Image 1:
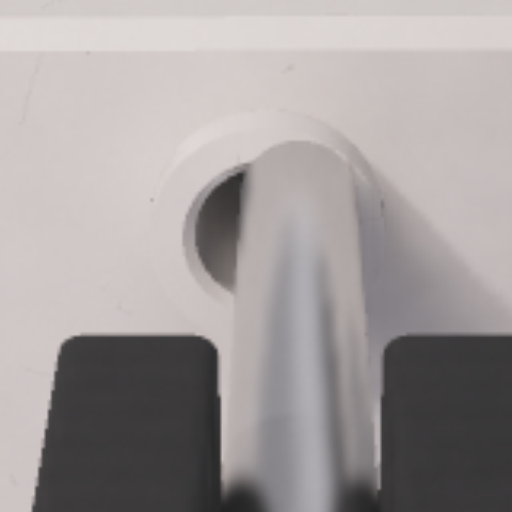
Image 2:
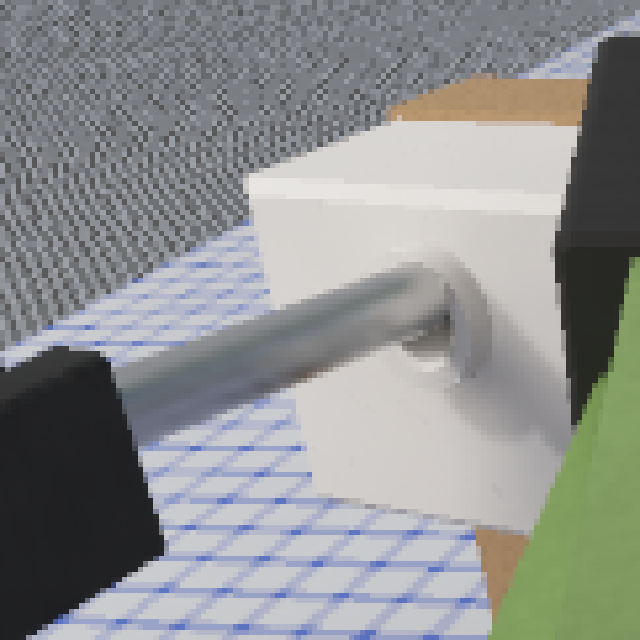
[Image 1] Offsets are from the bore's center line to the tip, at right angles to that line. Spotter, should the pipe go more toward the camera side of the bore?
No
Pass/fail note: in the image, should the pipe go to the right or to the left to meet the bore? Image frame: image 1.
To the left
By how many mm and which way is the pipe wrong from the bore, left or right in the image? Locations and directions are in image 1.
2 mm right
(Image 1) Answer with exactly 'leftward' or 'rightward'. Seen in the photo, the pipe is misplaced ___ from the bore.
rightward
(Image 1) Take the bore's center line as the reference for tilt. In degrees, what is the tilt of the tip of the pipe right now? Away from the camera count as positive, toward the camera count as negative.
+4°
